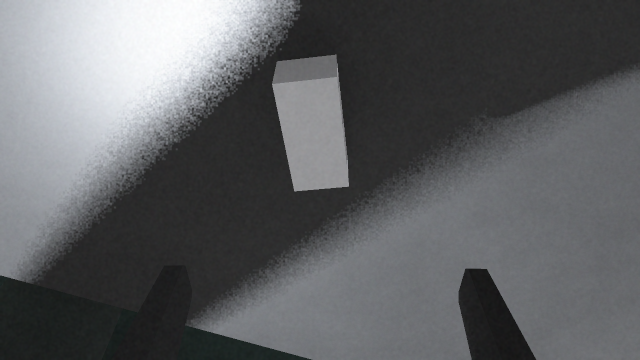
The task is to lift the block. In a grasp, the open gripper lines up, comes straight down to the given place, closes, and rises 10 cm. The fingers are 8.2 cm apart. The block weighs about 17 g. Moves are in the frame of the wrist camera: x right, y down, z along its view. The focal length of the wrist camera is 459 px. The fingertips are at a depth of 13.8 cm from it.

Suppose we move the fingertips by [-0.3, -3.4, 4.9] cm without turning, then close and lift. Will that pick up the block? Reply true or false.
true
